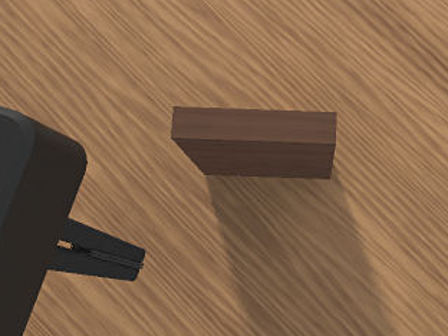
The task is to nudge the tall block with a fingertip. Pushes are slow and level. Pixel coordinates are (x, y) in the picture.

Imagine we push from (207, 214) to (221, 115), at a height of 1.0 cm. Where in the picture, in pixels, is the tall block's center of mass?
(261, 147)

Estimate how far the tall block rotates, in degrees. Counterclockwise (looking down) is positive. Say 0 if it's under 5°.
-49
